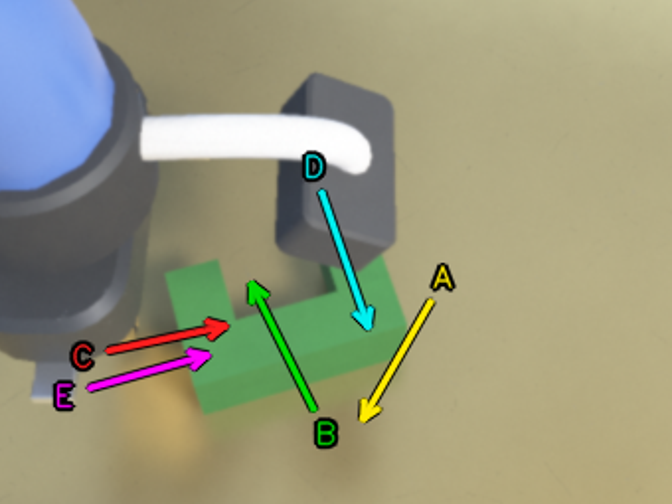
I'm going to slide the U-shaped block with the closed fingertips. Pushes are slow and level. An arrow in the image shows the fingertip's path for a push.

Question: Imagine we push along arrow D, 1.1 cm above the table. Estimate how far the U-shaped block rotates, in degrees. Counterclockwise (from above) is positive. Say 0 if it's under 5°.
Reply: -44
